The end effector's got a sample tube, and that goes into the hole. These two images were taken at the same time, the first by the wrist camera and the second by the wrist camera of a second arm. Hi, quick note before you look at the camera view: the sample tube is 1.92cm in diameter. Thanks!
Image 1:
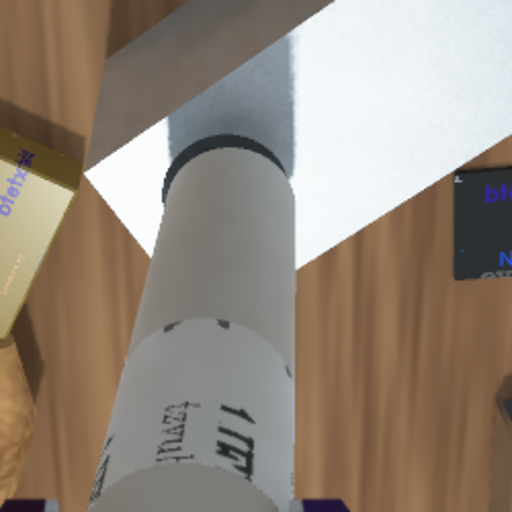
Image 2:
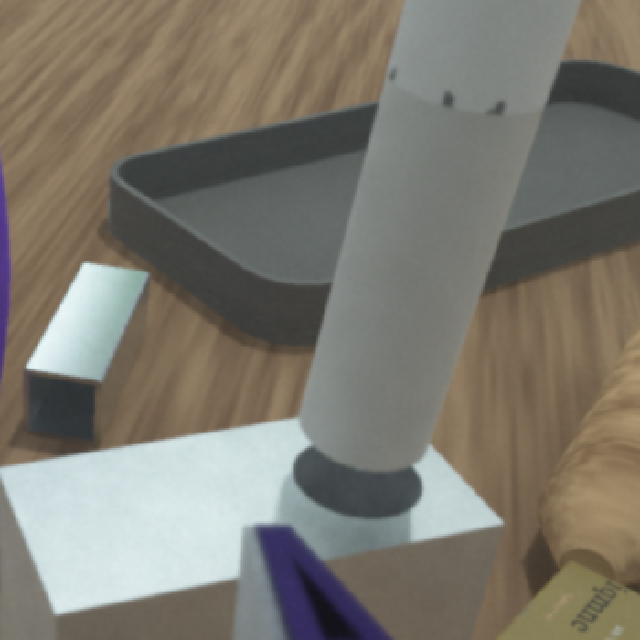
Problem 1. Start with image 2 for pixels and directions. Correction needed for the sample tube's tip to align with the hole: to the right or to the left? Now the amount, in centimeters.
0.05 cm right
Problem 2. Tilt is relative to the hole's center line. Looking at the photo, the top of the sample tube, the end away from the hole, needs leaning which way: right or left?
left
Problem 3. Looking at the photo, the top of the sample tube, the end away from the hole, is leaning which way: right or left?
right
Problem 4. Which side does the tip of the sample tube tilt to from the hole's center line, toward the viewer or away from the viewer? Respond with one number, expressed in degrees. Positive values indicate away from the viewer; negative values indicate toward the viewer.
0.1
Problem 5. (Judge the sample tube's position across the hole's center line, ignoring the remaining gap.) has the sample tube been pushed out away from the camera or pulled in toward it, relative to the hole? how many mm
pulled in toward the camera, 1.9 mm
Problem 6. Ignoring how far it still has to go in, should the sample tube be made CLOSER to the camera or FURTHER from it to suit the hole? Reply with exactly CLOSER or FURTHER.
FURTHER
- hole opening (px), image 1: x=225, y=195
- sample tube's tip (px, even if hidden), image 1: x=231, y=206
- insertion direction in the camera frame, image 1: [0.00, -0.44, 0.90]
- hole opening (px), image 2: x=356, y=477
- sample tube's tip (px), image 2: x=361, y=434
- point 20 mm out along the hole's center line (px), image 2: x=377, y=369
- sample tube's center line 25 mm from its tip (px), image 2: x=403, y=292
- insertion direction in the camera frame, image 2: [-0.01, 0.85, 0.52]
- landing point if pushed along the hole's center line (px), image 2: x=352, y=484
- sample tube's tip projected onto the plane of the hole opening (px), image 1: x=229, y=183
